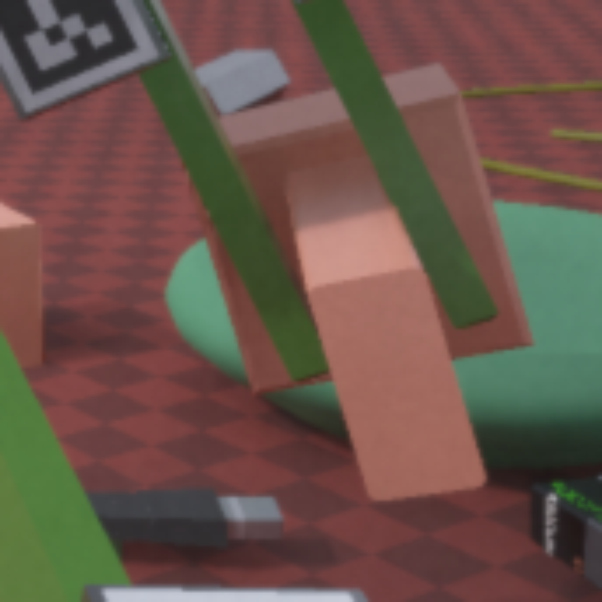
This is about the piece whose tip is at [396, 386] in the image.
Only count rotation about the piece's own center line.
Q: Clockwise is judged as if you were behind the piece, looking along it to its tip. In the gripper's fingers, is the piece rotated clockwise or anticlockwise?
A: anticlockwise
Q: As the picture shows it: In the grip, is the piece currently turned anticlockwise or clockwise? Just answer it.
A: clockwise
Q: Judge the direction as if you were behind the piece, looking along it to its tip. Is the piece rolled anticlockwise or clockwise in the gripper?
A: anticlockwise
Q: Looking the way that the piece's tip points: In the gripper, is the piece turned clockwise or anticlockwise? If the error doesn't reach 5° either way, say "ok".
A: anticlockwise
